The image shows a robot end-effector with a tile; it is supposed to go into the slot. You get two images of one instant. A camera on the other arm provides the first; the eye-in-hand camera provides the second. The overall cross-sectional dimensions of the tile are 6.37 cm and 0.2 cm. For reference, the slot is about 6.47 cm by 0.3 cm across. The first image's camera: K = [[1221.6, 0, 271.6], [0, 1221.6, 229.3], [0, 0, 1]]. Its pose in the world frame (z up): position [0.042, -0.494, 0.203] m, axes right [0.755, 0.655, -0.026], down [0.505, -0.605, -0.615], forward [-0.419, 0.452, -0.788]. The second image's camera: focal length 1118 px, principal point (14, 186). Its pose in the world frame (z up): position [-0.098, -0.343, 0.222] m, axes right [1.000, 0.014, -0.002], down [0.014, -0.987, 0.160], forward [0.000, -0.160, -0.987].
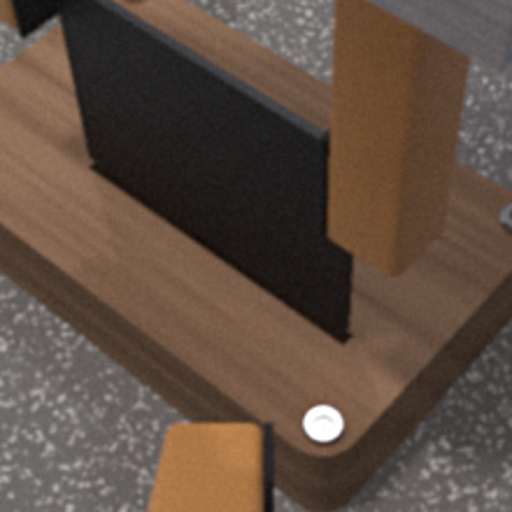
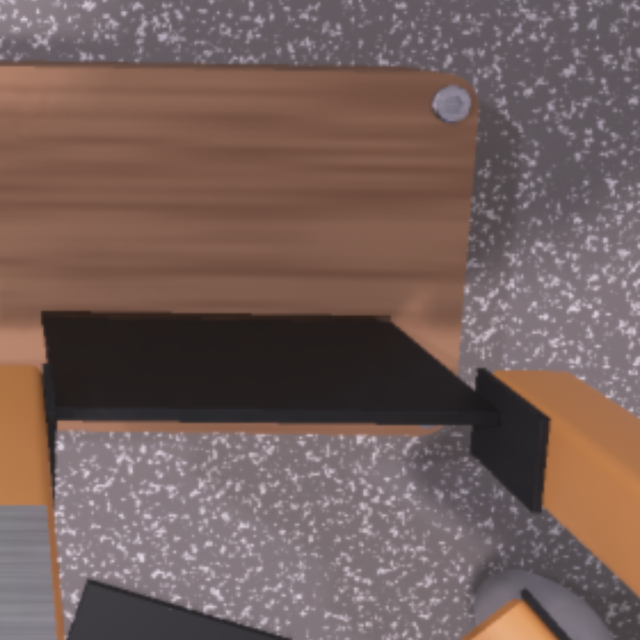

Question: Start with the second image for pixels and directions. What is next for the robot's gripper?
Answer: It's lined up and straight, so push it straight in.
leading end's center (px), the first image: (212, 238)
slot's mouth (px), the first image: (213, 246)
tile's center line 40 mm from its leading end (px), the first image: (197, 85)
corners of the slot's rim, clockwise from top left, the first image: (87, 167), (98, 158), (354, 335), (343, 346)
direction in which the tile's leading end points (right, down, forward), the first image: [0.02, 0.61, 0.79]
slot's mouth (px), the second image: (215, 320)
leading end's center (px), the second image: (217, 324)
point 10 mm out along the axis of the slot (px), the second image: (225, 336)
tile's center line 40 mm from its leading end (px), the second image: (267, 401)
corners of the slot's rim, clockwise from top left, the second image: (40, 310), (390, 315), (389, 331), (40, 326)
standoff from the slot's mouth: 2.4 mm
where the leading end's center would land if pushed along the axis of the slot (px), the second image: (214, 320)
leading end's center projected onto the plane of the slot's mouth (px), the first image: (212, 246)
